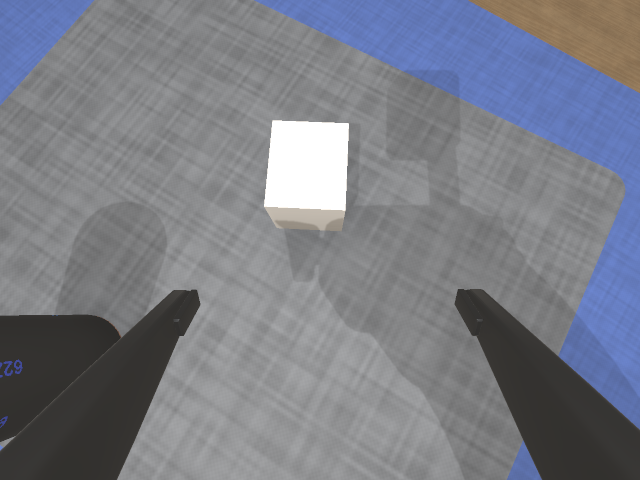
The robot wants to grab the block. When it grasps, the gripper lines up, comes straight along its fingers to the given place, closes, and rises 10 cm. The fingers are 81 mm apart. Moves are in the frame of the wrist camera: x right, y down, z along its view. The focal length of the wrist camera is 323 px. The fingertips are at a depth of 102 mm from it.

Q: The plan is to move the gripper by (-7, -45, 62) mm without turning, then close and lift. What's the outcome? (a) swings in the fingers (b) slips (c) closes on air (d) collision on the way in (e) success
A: c
